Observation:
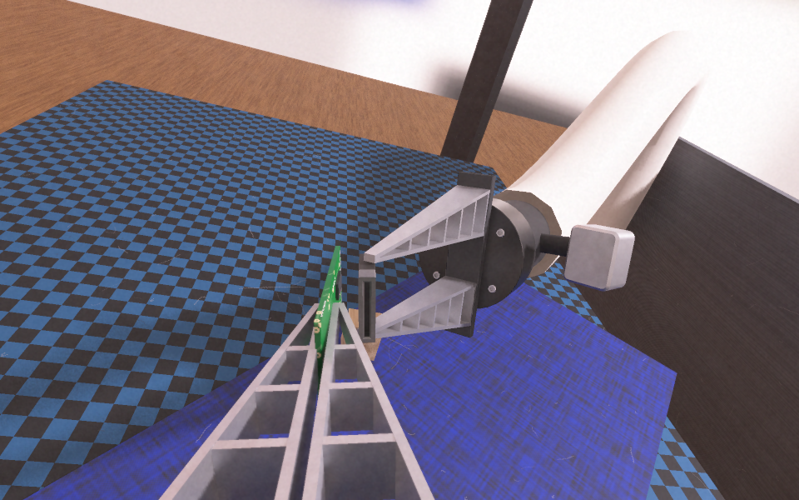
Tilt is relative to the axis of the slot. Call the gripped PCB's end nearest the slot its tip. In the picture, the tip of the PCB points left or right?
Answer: right

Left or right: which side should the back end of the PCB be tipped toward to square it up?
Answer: Right

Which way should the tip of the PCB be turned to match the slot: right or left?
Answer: Left

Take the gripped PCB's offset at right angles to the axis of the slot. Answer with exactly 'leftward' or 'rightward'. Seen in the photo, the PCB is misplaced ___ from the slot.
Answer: leftward

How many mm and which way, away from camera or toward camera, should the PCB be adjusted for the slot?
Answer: 16.0 mm away from the camera.
